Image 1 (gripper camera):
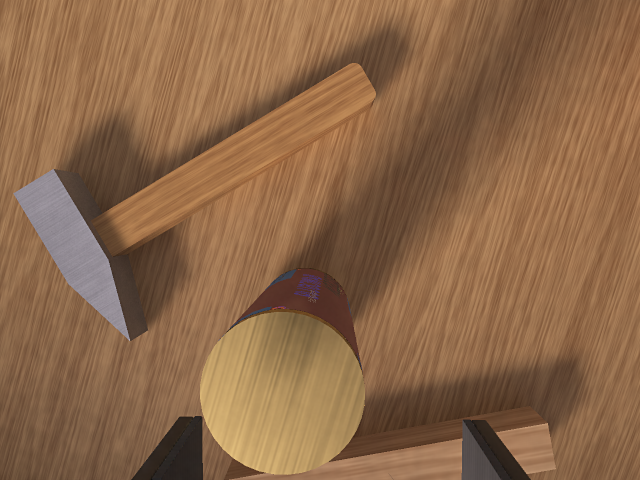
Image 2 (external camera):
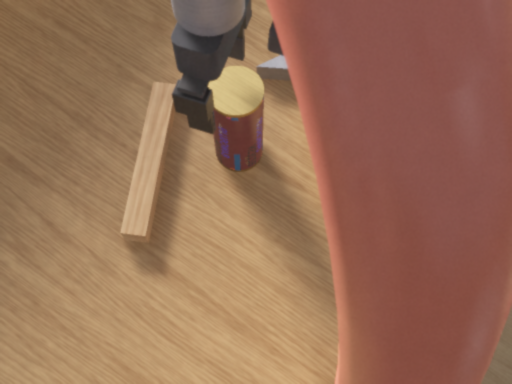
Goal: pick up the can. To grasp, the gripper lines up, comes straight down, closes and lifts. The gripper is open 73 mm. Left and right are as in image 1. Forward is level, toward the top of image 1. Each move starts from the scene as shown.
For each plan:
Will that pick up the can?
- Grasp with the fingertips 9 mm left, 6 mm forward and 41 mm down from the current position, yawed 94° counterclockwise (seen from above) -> Yes.
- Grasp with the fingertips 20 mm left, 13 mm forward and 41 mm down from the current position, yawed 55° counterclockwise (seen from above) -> Yes.
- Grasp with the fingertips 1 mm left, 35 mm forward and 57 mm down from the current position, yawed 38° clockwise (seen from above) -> No.
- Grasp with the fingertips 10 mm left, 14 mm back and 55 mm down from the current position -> No.
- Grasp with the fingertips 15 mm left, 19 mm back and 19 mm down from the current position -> No.
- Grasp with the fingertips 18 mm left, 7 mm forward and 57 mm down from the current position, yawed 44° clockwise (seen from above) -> Yes.
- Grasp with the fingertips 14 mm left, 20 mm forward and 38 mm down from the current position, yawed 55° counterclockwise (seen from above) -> Yes.
